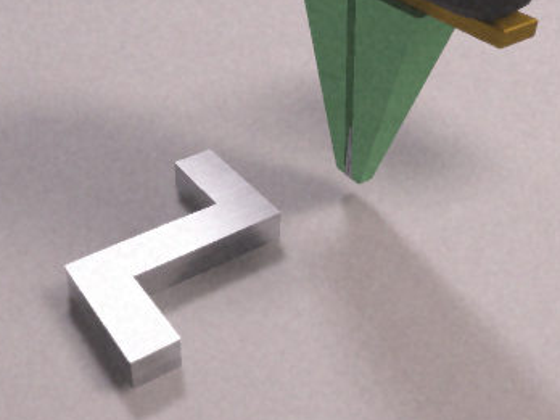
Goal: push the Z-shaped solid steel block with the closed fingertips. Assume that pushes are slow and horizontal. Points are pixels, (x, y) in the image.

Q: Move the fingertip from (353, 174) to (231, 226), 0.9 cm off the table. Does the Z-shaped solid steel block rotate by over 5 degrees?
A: No.

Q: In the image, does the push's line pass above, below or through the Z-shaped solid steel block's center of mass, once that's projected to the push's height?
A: Through it

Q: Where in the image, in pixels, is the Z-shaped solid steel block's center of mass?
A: (177, 251)

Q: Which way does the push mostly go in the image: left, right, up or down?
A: left
